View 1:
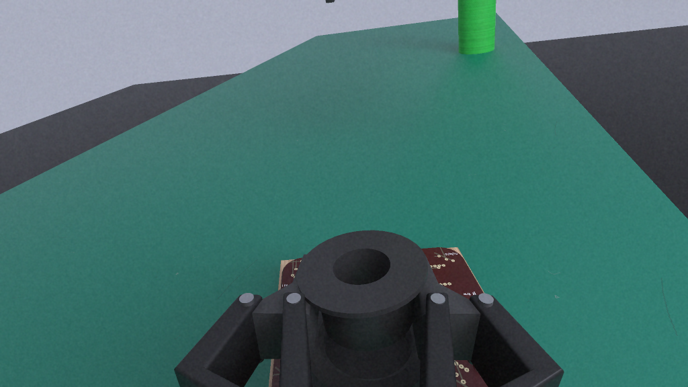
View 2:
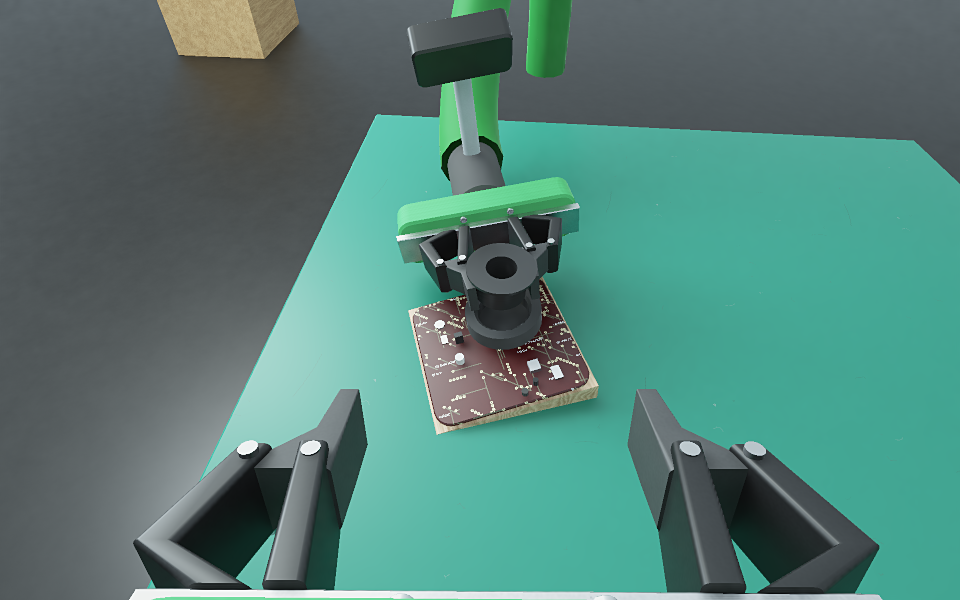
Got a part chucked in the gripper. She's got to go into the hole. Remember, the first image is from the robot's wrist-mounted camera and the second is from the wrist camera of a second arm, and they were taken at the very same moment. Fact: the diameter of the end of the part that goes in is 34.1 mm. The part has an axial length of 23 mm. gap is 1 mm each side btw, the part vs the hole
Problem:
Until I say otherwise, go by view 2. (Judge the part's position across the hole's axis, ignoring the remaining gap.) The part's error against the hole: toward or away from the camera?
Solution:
Away

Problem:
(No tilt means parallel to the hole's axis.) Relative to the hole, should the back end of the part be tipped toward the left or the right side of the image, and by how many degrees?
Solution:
Toward the left side, 6.4 degrees

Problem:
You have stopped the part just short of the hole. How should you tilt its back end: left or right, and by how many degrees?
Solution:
Left, 6.4°

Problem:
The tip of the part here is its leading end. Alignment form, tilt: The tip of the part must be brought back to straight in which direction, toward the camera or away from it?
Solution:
The tip must be brought back 1.9° toward the camera.

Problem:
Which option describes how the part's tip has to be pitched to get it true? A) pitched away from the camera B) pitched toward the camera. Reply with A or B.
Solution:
B

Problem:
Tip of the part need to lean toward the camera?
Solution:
Yes
